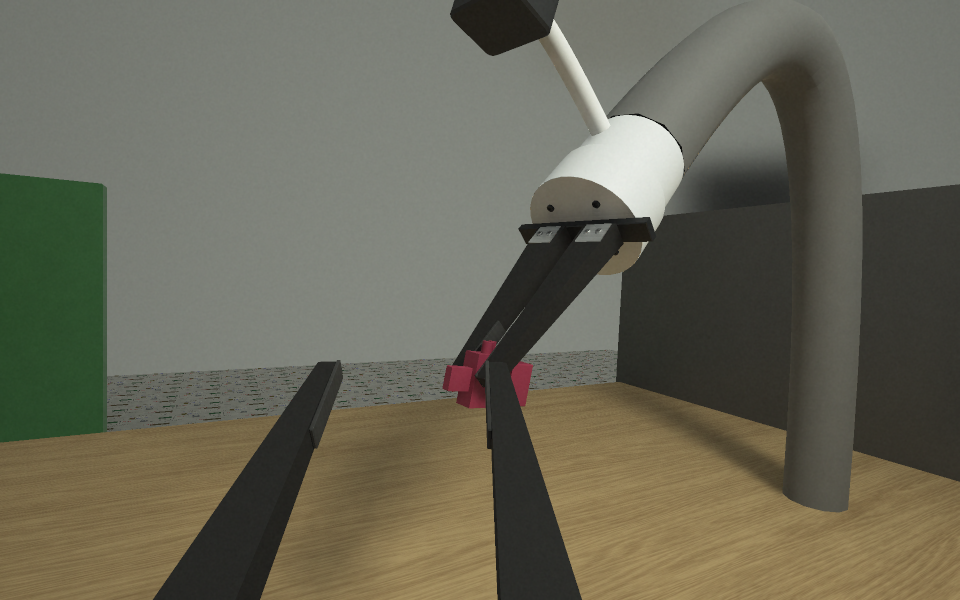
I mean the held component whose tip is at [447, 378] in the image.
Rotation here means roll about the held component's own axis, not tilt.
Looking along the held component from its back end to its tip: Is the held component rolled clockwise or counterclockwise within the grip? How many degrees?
Counterclockwise, 3 degrees
